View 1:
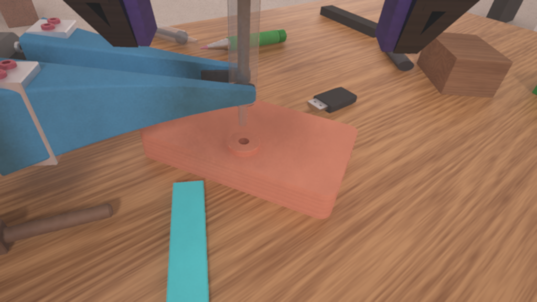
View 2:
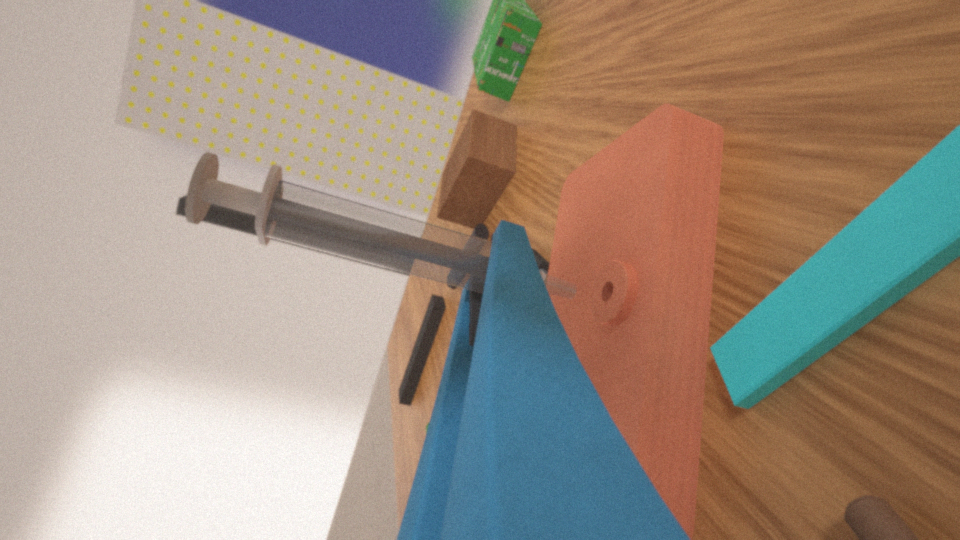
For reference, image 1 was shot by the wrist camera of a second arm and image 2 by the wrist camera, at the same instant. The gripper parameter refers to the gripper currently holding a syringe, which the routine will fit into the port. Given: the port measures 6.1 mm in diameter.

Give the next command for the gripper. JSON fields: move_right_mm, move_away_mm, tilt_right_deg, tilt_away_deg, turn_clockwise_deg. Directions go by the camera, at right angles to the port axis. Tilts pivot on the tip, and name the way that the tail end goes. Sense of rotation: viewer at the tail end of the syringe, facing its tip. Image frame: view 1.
{"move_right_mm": 0.8, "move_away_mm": -3.0, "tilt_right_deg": 0, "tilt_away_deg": 0, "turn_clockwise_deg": 0}
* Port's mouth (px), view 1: (243, 141)
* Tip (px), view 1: (242, 124)
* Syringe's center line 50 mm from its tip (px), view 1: (243, 32)
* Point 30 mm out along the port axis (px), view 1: (244, 93)
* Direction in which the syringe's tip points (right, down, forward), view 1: [-0.06, 0.77, 0.63]
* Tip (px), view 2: (572, 291)
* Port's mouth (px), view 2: (607, 291)
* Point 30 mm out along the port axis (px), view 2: (510, 263)
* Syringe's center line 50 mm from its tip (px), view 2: (400, 243)
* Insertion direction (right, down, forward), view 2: [0.93, 0.26, 0.27]
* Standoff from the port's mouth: 9.5 mm
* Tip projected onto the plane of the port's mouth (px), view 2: (601, 299)
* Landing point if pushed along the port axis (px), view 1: (242, 137)
